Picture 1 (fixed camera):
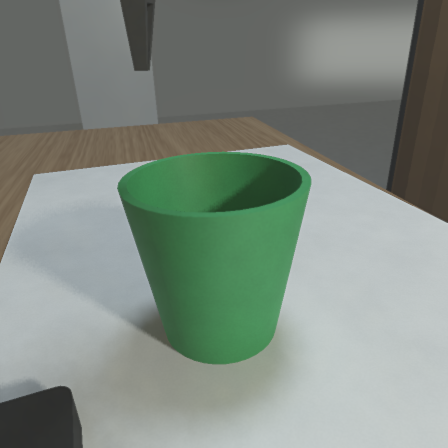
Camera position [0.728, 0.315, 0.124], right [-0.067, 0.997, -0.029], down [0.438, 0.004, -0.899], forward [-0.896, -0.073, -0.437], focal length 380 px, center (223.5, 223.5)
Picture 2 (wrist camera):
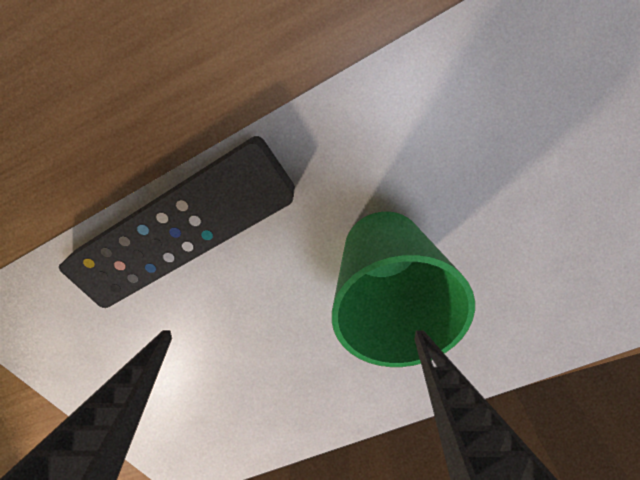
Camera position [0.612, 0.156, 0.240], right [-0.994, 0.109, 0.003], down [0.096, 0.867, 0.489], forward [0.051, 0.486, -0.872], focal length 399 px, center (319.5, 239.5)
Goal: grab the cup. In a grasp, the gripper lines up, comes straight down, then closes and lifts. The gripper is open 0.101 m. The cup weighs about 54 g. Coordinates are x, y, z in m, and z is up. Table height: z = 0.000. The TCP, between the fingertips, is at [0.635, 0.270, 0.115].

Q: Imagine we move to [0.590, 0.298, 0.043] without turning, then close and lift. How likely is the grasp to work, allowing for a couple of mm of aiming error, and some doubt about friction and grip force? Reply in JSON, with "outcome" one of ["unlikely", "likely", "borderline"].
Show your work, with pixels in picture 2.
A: Open fingertips: [297, 280] and [464, 280]
Their height above the table: 0.043 m
Way in: clear.
The fingers overlap it by 0.032 m from their tips.
Width at the pads: 0.075 m
Once gripped, the pads press on it head-on.
Weight: about 54 g
Center of mass: [390, 274], 0.005 m horizontally from the middle of where it's gripped
The pads can hold that.
Answer: {"outcome": "likely"}

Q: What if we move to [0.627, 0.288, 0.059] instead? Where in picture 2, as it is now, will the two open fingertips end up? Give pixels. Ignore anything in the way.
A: [226, 288] and [407, 288]

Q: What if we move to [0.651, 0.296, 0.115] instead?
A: [153, 382] and [377, 382]

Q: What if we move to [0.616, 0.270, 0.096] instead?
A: [224, 302] and [447, 303]

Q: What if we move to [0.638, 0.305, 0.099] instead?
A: [196, 367] and [400, 367]
